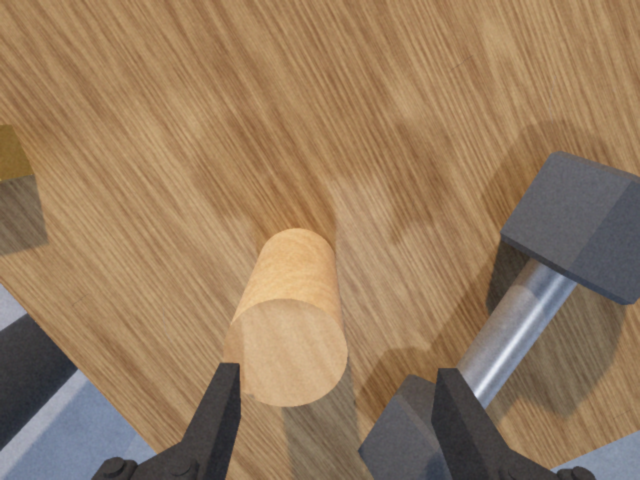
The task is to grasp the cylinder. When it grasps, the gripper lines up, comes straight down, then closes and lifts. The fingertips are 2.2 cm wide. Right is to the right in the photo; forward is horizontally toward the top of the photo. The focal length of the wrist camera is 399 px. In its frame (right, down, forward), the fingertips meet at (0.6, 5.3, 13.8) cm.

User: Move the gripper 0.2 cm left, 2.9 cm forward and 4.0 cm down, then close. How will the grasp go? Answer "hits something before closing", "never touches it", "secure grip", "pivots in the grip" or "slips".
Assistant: hits something before closing

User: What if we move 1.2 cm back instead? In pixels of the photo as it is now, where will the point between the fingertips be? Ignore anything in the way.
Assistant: (337, 422)

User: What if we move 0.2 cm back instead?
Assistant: (337, 397)

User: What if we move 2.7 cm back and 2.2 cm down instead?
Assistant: (334, 413)

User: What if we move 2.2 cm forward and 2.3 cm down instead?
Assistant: (335, 306)

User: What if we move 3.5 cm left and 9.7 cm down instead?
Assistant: (269, 282)

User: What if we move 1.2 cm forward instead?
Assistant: (338, 363)

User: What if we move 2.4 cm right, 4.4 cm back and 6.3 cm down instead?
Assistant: (376, 384)
